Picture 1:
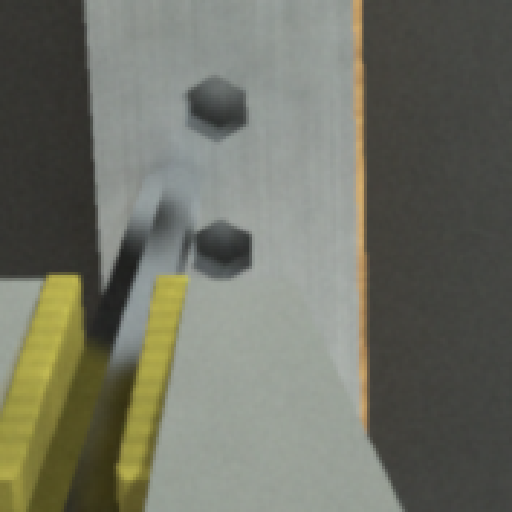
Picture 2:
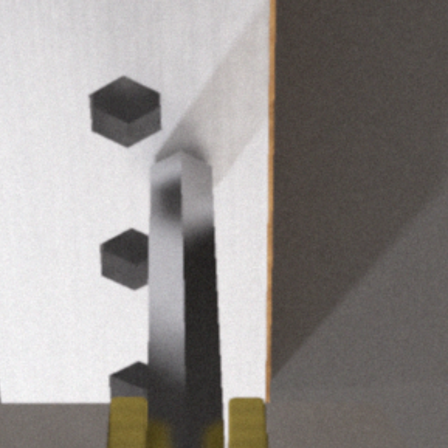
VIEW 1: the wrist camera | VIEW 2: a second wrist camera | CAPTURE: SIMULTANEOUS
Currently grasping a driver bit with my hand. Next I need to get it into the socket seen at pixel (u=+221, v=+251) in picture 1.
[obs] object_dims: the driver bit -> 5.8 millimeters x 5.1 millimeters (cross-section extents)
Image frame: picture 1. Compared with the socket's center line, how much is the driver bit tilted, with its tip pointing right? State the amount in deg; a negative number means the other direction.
1

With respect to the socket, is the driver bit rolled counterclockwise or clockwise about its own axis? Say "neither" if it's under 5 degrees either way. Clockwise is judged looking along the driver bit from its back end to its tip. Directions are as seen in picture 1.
neither

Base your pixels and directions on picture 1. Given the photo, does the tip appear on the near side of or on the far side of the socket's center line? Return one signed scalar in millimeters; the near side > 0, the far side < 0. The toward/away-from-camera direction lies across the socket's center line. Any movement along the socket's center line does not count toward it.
5

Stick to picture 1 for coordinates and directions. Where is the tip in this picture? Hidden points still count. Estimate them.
(172,191)

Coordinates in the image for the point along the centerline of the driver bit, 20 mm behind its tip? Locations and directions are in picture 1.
(145,282)

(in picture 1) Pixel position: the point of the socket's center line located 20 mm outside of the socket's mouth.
(205,351)

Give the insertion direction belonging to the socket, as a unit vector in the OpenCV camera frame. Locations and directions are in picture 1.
[0.00, -0.25, 0.97]

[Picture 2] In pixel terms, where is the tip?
(181,179)

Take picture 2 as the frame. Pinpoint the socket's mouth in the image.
(125,112)

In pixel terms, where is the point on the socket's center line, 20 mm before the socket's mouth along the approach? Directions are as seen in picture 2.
(117,251)

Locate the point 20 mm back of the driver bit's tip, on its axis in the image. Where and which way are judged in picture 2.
(183,323)

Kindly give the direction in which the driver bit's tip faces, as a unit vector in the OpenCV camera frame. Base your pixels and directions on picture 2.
[-0.01, -0.63, 0.77]

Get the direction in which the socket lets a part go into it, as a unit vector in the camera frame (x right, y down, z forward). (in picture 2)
[0.00, -0.63, 0.77]

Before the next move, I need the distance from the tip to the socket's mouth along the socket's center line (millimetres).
0 mm

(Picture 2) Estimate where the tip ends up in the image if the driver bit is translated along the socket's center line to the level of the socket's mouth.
(181,178)

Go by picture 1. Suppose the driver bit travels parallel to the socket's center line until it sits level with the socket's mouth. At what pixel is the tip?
(173,190)

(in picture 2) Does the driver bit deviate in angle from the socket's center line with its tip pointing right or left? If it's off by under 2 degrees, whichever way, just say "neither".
neither
